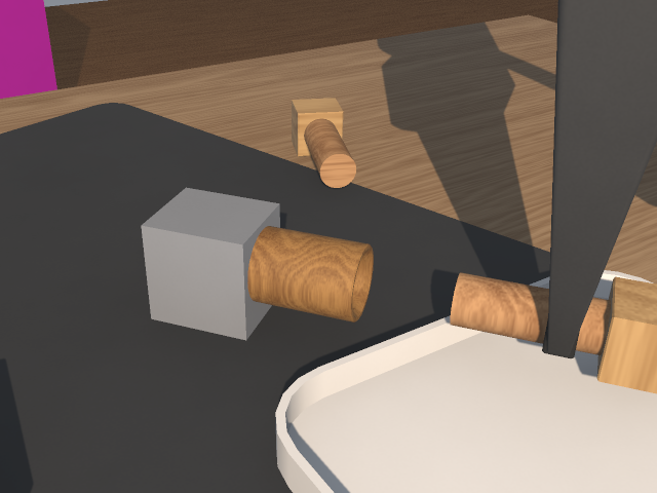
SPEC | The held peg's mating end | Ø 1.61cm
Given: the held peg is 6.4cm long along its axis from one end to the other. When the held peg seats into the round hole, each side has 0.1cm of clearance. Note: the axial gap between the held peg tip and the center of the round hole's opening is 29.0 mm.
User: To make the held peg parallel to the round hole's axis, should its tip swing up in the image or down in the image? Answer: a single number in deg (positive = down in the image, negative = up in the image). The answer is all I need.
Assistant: 0
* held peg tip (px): (455, 298)
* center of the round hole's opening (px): (362, 283)
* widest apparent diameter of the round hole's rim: 58 px
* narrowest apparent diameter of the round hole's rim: 13 px
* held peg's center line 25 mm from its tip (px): (540, 315)
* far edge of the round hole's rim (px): (368, 284)
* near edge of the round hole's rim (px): (356, 282)
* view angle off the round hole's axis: 77°
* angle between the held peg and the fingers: 90°
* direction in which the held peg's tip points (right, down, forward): [-0.95, -0.18, 0.26]
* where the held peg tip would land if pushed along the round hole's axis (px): (363, 280)
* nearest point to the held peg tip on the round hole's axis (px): (455, 301)
